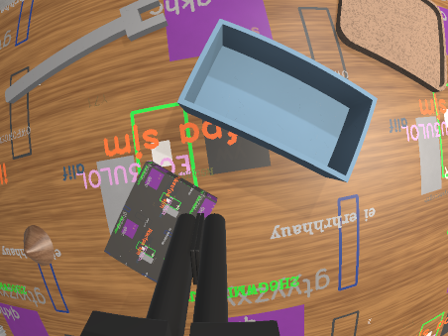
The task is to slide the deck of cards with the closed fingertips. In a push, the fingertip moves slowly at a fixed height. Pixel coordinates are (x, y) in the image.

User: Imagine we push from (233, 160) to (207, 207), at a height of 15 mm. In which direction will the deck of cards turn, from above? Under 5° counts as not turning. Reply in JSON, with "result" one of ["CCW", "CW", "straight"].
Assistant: {"result": "CW"}
